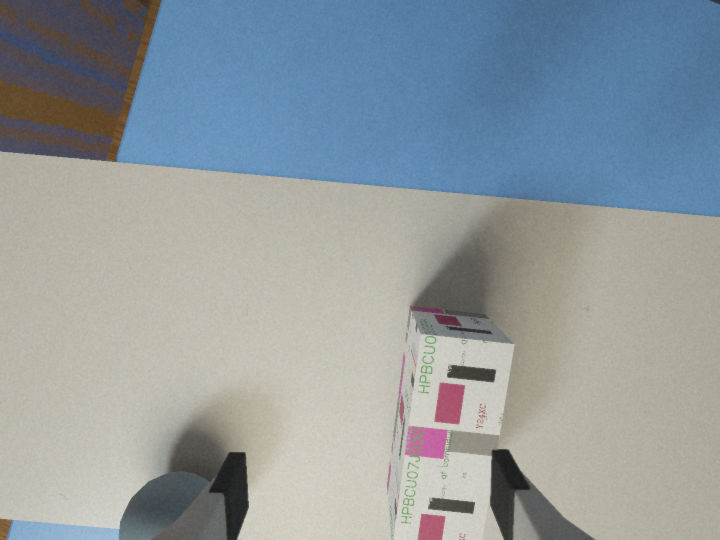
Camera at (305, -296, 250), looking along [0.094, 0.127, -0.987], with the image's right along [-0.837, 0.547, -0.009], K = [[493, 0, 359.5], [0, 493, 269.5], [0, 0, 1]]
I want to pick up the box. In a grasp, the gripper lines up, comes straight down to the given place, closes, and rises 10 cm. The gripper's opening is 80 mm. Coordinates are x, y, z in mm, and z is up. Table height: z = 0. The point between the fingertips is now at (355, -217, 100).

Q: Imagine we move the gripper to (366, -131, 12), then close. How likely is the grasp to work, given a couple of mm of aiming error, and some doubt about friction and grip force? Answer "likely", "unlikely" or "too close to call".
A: unlikely
